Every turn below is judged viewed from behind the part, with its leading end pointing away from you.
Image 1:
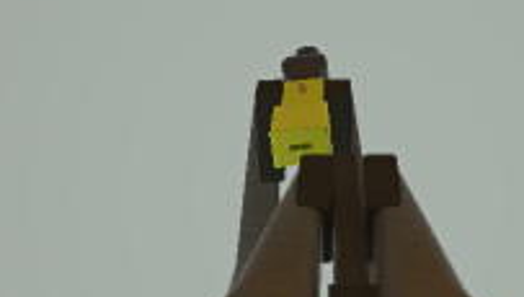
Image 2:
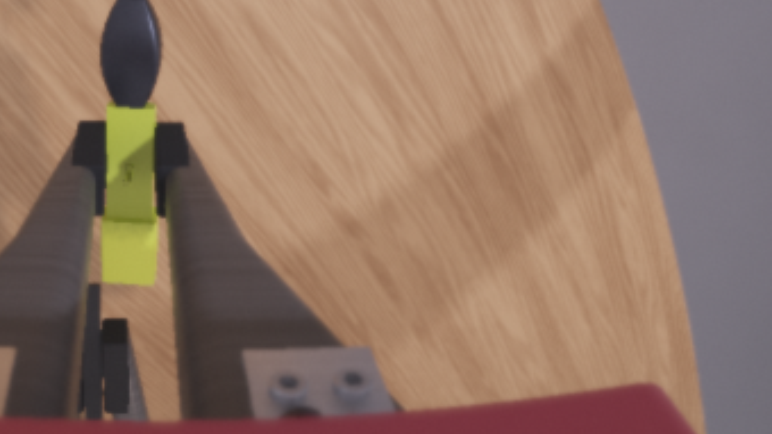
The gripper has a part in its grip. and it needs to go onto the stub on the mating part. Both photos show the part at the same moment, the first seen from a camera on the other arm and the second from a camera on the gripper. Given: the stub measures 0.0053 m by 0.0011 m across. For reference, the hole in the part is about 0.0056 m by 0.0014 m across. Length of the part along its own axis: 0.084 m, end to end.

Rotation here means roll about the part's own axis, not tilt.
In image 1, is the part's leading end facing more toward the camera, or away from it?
Toward
